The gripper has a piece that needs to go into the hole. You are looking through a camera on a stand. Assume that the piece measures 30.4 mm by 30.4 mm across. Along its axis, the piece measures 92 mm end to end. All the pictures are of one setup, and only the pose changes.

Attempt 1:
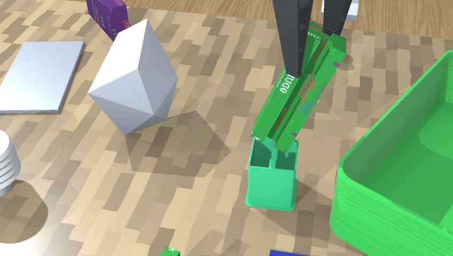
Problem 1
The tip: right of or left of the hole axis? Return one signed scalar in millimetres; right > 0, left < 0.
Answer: -3
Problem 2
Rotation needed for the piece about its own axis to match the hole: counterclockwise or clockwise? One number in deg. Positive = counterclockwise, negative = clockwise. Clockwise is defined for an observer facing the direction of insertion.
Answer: 3.6
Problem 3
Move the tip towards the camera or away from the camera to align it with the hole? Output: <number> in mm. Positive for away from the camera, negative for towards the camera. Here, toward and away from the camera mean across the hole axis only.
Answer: -8
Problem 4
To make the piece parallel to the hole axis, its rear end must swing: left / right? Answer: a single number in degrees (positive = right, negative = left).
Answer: -22.8
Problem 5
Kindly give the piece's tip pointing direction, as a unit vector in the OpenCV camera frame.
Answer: [-0.39, 0.77, 0.51]

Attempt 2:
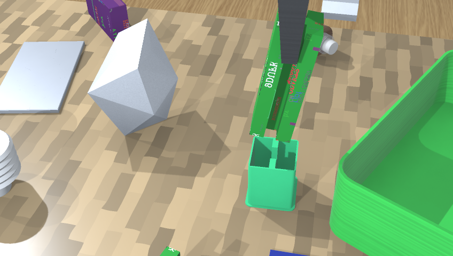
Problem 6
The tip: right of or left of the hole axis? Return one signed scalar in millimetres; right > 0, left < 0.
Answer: -3
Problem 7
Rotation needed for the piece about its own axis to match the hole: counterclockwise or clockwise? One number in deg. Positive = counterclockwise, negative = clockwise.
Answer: -1.1
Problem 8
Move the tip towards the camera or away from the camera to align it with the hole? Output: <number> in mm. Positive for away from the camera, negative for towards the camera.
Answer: 3
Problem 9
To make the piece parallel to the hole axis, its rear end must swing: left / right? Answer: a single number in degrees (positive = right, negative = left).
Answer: -9.5
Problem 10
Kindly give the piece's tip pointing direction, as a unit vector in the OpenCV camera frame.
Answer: [-0.15, 0.74, 0.66]

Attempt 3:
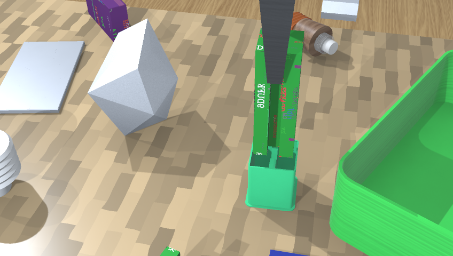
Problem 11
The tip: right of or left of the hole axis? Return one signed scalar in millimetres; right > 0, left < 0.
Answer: 0
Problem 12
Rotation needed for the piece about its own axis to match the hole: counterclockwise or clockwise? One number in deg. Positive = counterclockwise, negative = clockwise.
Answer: 0.0
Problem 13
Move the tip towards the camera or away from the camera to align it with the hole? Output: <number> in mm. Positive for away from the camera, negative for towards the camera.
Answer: 0
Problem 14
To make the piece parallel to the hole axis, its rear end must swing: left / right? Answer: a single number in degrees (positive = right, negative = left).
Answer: 0.0
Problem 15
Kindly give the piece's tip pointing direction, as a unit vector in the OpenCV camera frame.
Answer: [0.01, 0.76, 0.64]

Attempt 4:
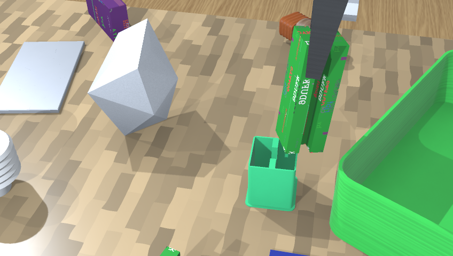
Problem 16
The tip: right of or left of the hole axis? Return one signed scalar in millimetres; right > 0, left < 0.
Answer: 19
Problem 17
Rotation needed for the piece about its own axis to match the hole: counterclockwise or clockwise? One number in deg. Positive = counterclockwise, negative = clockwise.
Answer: -19.9
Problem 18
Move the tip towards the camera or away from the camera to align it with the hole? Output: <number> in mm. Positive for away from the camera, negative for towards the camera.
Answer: -7
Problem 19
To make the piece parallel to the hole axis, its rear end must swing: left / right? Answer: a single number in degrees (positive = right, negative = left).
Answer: -5.4
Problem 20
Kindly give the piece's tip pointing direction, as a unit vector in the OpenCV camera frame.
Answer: [-0.09, 0.81, 0.59]
